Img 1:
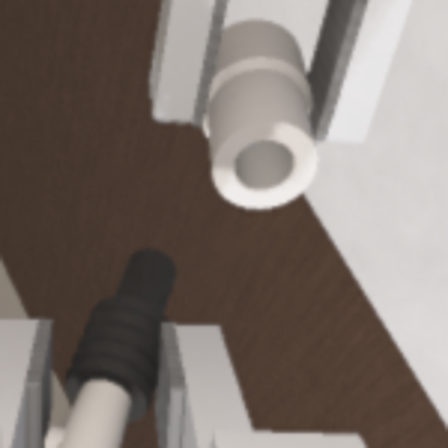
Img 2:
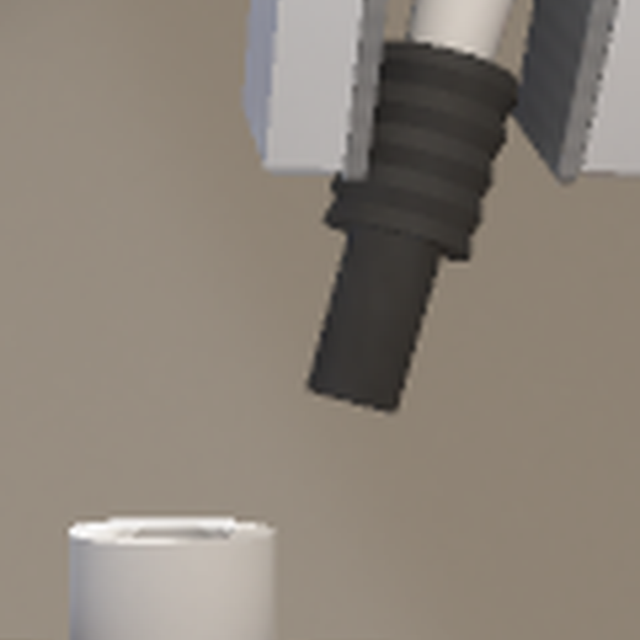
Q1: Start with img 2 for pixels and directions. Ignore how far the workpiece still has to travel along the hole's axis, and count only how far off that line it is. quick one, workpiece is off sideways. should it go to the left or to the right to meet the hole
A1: to the left
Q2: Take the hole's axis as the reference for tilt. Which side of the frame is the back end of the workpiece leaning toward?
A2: Right
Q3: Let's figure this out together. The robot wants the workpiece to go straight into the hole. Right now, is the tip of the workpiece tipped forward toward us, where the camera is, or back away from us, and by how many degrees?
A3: Forward toward us, 3 degrees.
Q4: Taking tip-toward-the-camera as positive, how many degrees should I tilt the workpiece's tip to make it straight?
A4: -3 degrees
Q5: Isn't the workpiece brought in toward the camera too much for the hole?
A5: No
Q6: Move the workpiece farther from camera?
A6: No
